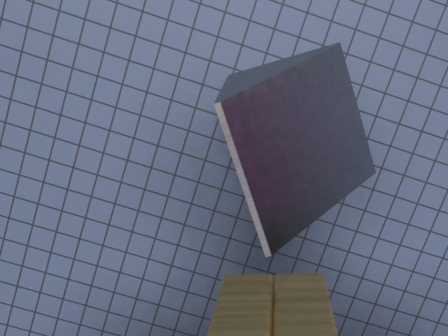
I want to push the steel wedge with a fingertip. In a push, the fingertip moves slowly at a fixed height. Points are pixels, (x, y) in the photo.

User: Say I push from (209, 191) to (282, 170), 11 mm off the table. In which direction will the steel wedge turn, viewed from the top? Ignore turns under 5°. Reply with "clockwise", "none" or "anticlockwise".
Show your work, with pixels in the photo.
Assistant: In the photo, it goes mostly right.
The center of mass is at (287, 140). Projected to the push's height, it's at (287, 135).
The push's line passes below the center of mass.
Pushing right, below the center of mass, turns it counterclockwise.
Answer: anticlockwise
